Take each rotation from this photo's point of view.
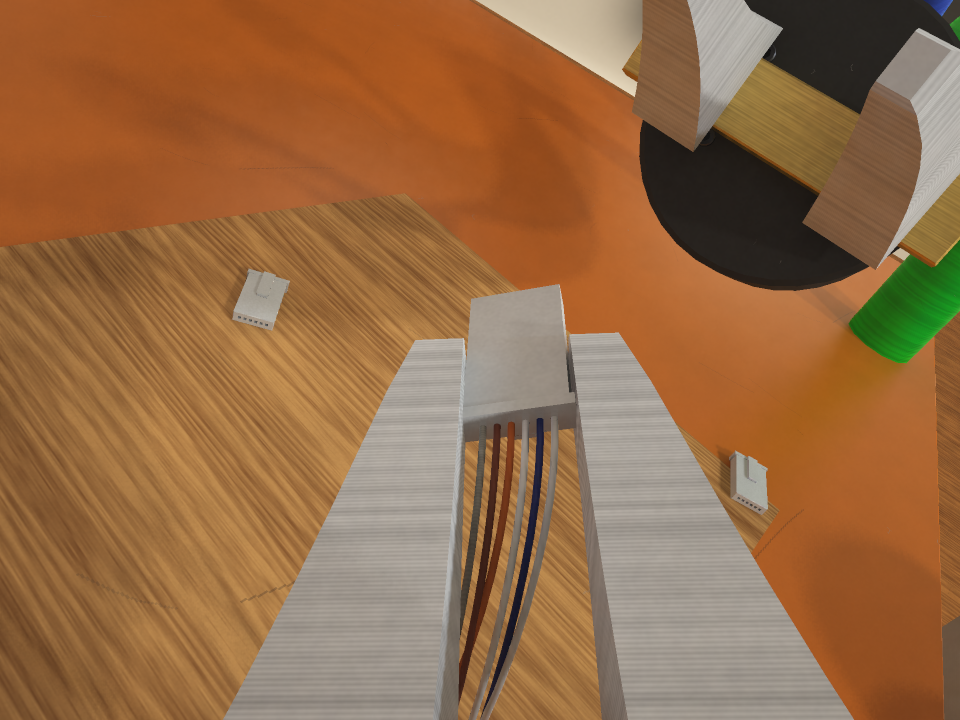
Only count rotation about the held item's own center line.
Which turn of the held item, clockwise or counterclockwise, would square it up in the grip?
Clockwise
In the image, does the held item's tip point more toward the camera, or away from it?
Away
